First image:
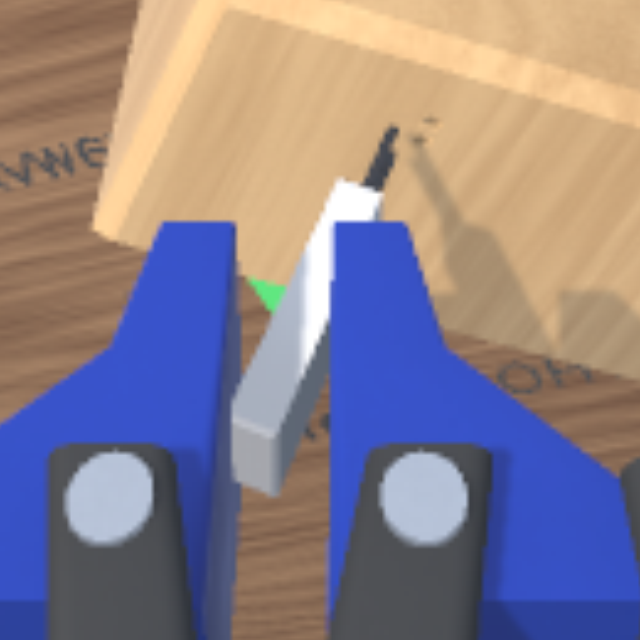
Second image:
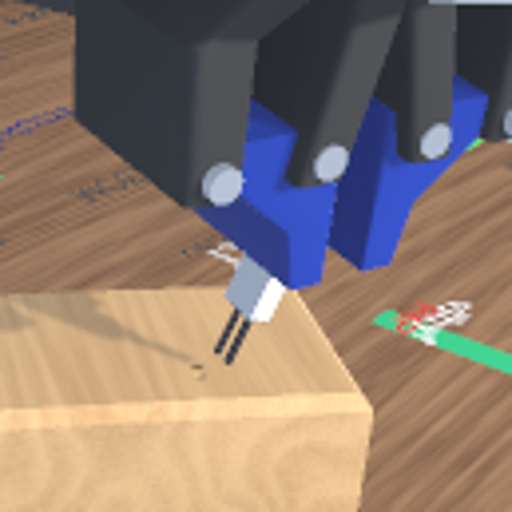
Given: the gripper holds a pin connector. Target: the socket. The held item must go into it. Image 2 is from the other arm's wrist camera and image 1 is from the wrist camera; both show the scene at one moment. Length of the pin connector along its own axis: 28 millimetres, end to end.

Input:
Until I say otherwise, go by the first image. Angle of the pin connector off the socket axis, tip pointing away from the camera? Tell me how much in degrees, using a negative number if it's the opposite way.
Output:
8
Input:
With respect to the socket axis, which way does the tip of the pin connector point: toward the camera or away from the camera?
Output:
away
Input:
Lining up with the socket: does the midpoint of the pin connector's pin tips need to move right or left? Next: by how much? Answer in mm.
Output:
right, 2.8 mm
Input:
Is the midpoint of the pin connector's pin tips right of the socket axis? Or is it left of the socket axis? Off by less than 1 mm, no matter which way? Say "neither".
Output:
left
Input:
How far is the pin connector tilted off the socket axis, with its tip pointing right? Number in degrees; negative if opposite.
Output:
18
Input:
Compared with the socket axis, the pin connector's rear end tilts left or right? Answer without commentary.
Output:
left
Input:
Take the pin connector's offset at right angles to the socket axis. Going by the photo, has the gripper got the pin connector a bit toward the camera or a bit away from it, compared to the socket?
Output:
A bit toward the camera, 1.2 mm.
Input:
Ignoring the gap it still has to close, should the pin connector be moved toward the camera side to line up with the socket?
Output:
No
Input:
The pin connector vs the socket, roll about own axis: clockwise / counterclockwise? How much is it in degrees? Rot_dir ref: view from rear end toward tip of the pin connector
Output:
Hard to tell from this view: probably between 4° clockwise and 40° counterclockwise. I'd look again from closer, or from another side.
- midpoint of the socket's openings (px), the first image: [427, 132]
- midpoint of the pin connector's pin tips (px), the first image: [392, 141]
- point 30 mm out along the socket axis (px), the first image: [433, 538]
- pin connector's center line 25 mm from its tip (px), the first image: [268, 418]
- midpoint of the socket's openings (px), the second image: [198, 370]
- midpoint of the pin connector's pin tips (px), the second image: [221, 358]
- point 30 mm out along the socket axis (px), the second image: [218, 162]
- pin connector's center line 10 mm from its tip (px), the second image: [253, 294]
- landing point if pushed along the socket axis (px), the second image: [220, 370]
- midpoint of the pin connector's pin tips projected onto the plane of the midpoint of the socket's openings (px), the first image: [392, 122]
